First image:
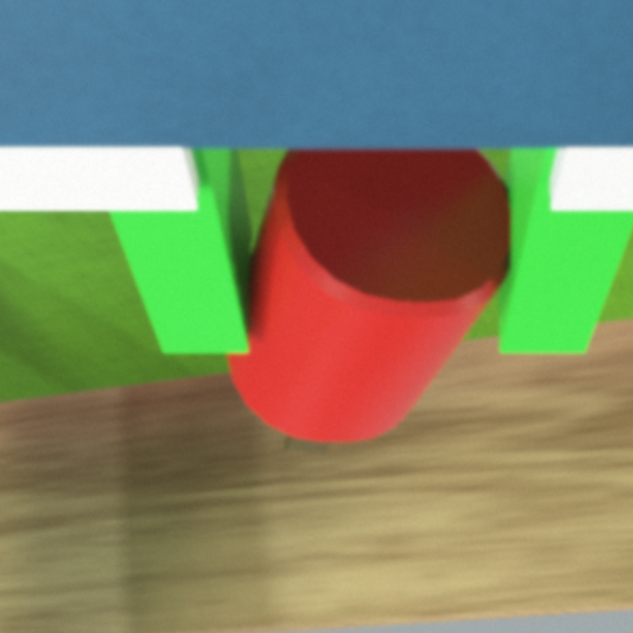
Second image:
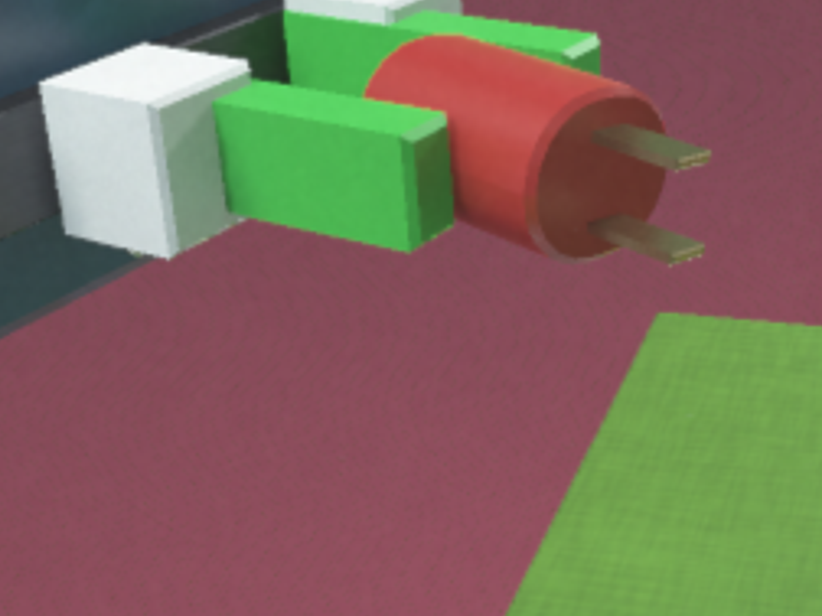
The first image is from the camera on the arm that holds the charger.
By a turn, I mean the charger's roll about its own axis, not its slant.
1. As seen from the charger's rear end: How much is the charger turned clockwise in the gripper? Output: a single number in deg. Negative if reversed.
-5

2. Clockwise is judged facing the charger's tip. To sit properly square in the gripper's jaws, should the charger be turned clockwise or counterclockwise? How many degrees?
5° counterclockwise

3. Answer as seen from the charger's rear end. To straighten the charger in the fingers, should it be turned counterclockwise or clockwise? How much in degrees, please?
5° clockwise
